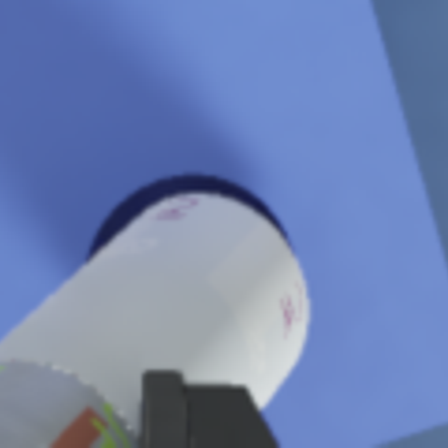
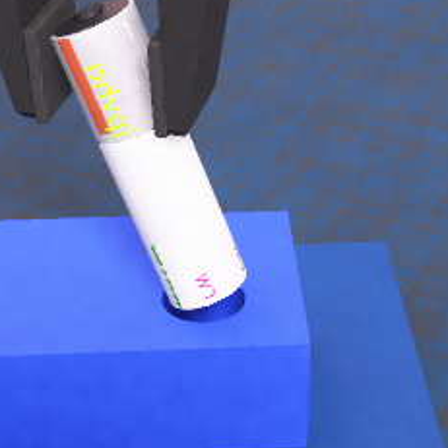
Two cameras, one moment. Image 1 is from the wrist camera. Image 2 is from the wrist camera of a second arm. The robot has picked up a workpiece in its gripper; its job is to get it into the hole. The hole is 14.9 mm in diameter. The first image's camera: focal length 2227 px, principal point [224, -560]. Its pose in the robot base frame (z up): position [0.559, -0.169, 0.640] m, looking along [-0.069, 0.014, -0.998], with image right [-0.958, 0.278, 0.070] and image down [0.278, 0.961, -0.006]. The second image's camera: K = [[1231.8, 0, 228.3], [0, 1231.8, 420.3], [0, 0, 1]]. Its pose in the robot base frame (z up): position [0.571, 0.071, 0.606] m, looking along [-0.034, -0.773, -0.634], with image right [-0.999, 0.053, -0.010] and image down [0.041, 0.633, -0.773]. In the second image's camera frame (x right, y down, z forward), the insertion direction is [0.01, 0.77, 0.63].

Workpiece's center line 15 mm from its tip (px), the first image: [135, 378]
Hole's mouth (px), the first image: [190, 280]
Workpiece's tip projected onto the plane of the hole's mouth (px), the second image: [209, 300]
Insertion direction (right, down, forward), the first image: [-0.07, 0.01, 1.00]
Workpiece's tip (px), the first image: [208, 298]
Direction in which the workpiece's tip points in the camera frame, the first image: [0.30, 0.03, 0.95]
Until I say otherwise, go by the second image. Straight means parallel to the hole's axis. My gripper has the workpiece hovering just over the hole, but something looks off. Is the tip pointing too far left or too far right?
Too far right.
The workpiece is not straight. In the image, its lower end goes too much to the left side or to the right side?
right
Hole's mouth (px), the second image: [203, 298]
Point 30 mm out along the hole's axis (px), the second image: [199, 143]
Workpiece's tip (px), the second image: [209, 288]
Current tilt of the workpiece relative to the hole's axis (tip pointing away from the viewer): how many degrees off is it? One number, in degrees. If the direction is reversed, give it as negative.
-7
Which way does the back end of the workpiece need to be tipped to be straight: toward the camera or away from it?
The back end needs to be tipped toward the camera.
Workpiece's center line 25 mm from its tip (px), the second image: [153, 160]
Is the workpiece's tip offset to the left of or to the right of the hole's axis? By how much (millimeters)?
1.0 mm right
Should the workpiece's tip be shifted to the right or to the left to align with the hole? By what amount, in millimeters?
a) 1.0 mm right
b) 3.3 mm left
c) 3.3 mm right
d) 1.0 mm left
d
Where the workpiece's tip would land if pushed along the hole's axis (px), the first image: [206, 284]
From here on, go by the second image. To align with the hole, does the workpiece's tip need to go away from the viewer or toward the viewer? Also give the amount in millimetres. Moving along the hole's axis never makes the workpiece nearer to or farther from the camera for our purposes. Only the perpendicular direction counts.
0.6 mm away
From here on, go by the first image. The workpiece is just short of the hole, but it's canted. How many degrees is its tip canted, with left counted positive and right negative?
-21°
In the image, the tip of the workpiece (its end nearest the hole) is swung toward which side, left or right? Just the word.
right
